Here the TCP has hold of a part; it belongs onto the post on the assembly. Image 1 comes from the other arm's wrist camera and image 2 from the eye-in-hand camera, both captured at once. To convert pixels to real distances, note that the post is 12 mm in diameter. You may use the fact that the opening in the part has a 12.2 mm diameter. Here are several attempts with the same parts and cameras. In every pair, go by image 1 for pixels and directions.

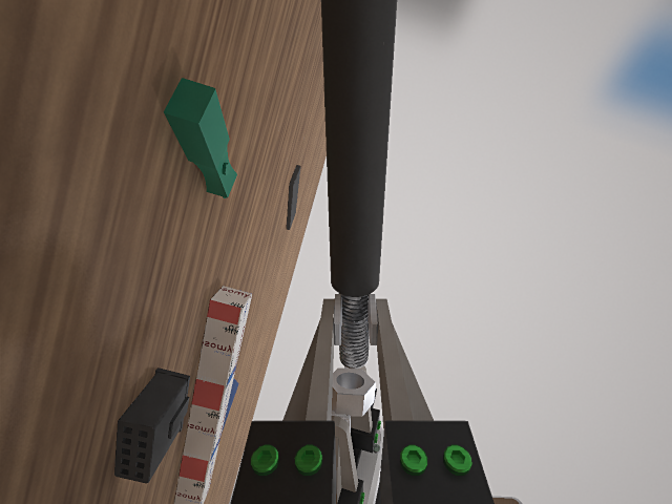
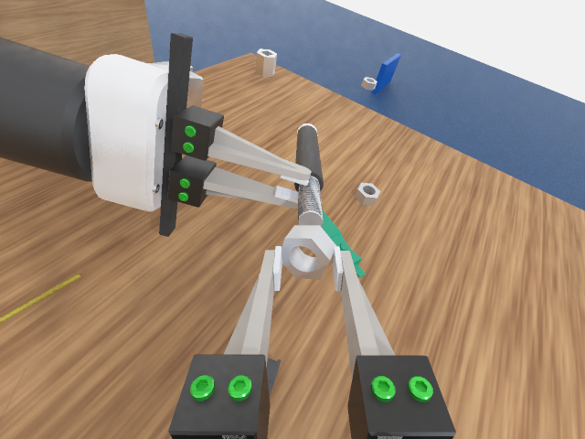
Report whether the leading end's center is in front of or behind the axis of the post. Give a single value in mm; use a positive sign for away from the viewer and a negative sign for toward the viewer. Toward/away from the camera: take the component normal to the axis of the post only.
0.6
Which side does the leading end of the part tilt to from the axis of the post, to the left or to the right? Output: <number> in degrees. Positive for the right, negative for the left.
3.7
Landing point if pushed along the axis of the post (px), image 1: [350, 356]

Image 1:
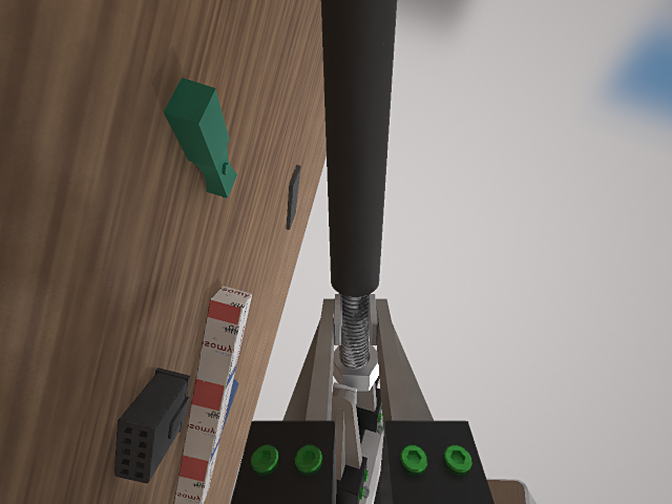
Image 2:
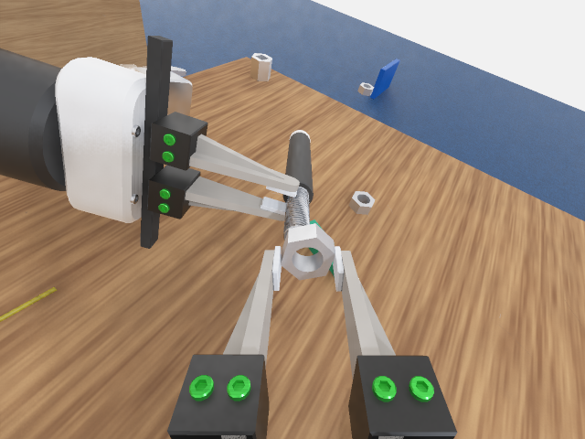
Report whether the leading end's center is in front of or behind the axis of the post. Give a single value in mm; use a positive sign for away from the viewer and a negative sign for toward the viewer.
4.5
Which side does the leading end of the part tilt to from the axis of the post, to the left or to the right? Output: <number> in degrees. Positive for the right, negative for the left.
-0.8
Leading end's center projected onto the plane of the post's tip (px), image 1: [355, 349]

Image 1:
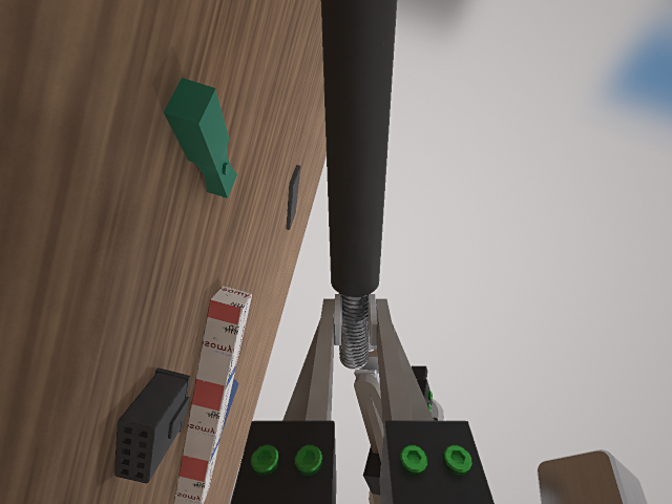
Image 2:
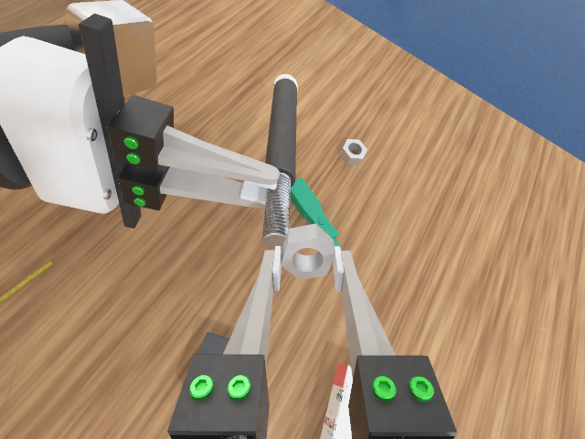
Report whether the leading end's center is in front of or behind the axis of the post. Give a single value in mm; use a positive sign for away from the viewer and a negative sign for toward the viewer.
12.6
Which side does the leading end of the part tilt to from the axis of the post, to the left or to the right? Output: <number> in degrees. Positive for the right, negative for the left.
-17.6
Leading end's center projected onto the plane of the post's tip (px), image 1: [371, 335]

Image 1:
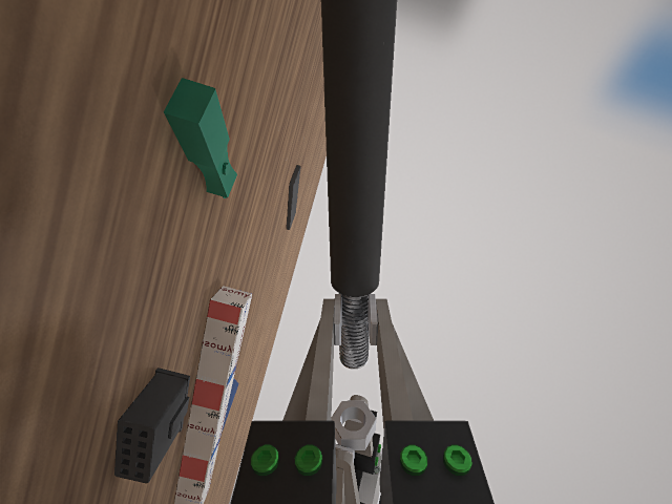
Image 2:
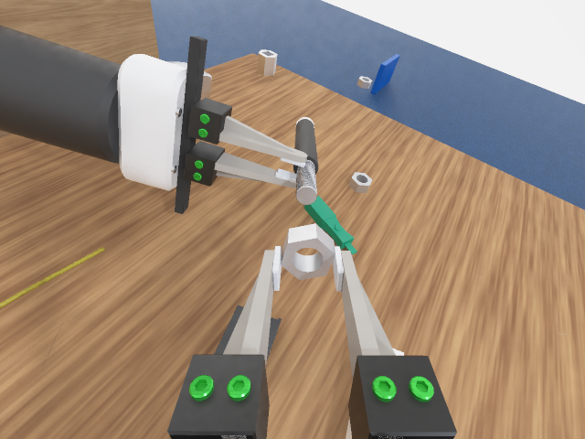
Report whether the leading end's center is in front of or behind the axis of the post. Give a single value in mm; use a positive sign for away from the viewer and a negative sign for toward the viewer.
0.0
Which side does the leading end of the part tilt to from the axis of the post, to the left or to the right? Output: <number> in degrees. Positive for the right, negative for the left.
-0.3
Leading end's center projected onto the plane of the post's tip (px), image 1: [354, 358]
